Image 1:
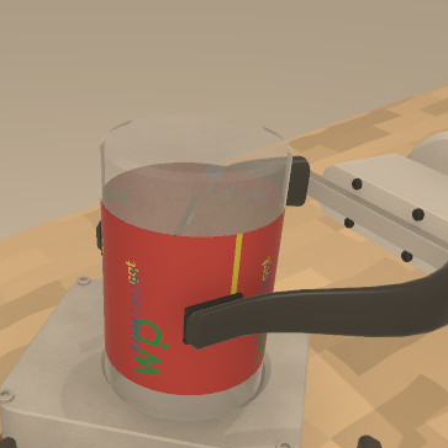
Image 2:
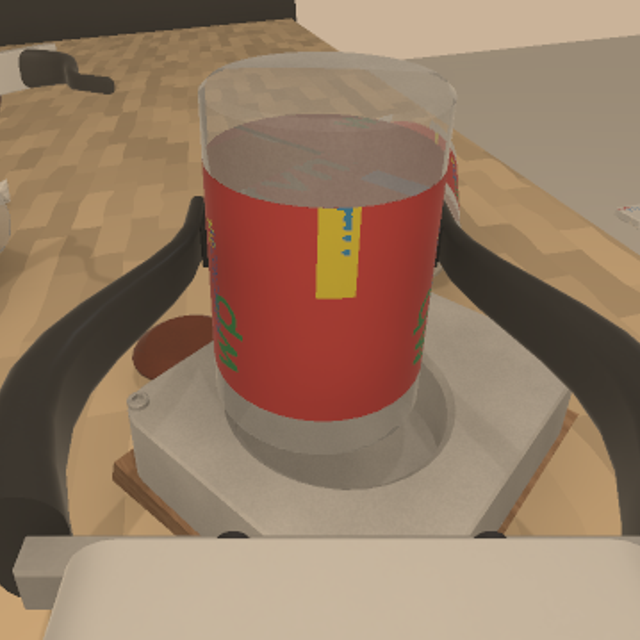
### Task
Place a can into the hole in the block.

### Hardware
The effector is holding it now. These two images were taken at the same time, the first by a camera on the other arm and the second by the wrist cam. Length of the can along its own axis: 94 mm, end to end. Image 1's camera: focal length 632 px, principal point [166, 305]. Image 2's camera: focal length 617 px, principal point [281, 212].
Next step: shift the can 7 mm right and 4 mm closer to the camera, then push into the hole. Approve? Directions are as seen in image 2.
Yes. It's already straight, so go ahead.
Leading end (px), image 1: [183, 371]
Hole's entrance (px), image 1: [186, 359]
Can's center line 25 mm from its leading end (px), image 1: [185, 319]
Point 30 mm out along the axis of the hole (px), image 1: [189, 297]
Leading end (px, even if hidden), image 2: [316, 379]
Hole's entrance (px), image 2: [337, 391]
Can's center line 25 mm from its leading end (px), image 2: [318, 313]
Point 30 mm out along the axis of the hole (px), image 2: [342, 310]
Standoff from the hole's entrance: 0 mm
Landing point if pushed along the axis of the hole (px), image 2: [316, 379]
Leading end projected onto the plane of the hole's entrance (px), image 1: [183, 371]
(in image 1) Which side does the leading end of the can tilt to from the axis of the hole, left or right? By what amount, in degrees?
0 deg
